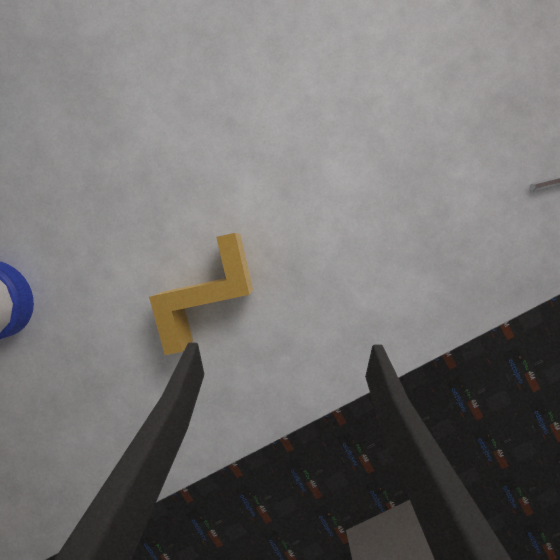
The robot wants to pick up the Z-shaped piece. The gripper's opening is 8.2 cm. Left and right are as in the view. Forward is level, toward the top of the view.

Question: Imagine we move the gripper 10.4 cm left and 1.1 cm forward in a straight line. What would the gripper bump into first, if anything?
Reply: Nothing
